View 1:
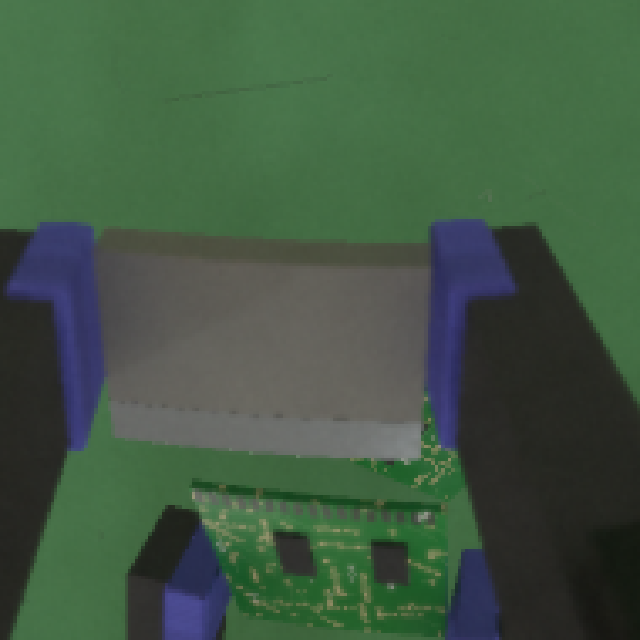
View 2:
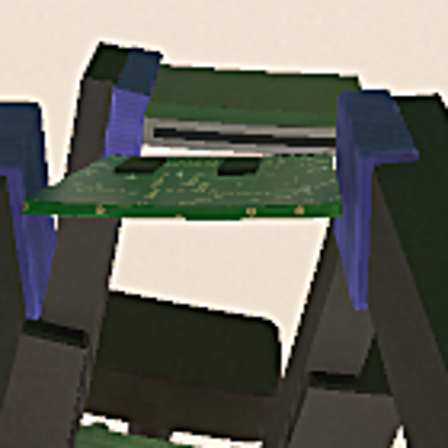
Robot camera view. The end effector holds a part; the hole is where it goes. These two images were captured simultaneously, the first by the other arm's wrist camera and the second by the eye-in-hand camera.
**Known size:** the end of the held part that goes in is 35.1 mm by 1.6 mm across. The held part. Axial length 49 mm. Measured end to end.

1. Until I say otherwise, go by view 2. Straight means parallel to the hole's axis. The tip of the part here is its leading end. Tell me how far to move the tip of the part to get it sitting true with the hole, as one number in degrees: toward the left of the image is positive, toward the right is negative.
3.7°
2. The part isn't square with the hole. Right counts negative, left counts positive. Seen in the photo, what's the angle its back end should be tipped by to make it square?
-3.7°
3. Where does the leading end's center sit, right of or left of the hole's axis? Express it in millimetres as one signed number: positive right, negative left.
-6.2
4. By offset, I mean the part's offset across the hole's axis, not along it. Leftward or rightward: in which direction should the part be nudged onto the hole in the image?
Rightward
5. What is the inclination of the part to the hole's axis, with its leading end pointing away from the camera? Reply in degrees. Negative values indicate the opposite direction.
15.8
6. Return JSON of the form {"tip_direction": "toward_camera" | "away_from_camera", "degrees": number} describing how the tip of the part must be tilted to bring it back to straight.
{"tip_direction": "toward_camera", "degrees": 15.8}
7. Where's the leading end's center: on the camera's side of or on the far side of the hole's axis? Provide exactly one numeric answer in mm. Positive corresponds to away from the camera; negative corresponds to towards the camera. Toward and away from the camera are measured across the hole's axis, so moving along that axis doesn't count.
-0.7
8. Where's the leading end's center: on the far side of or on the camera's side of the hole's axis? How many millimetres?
camera's side, 0.7 mm
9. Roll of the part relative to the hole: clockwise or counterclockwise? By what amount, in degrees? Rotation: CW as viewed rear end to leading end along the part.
counterclockwise, 5.5°
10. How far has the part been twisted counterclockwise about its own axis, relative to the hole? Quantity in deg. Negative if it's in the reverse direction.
5.5
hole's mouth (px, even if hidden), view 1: x=267, y=441
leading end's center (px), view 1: x=315, y=498
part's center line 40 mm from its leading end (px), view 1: x=339, y=607
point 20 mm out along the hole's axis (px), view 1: x=270, y=539
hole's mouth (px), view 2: x=258, y=139
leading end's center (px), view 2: x=219, y=160
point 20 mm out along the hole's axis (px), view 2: x=259, y=187
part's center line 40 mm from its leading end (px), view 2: x=188, y=200
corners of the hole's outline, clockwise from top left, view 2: x=154, y=127, x=363, y=138, x=362, y=148, x=153, y=137
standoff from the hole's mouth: 11.2 mm
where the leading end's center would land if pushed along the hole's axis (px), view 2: x=222, y=134
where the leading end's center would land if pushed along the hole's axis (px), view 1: x=315, y=441
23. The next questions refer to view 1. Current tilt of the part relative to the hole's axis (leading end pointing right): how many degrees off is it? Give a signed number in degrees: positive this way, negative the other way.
-6.2
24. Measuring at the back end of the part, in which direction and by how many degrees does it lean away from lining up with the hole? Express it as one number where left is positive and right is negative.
-6.2°
